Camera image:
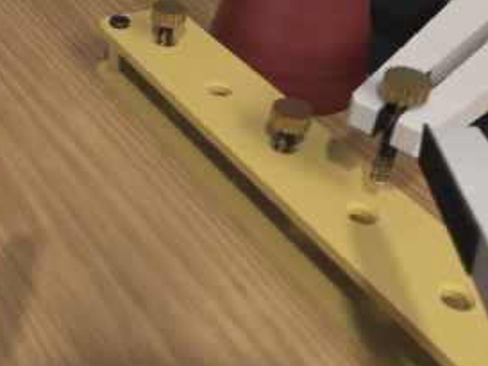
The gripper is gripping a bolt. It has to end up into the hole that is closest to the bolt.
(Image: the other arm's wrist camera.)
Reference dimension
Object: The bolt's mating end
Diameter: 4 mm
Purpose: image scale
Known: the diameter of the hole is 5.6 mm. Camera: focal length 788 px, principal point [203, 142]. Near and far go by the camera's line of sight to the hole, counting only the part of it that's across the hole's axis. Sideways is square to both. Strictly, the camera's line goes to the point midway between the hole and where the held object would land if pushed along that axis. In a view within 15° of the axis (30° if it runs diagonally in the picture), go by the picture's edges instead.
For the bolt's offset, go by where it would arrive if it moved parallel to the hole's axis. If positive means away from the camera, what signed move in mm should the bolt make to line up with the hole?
-4.0 mm

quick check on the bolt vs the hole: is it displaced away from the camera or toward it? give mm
away from the camera, 4.0 mm

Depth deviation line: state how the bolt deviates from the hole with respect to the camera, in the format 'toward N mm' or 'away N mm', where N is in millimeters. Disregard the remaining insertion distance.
away 4.0 mm

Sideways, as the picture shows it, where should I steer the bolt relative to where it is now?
Further left

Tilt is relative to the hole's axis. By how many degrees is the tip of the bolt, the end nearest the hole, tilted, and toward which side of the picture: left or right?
2° to the right
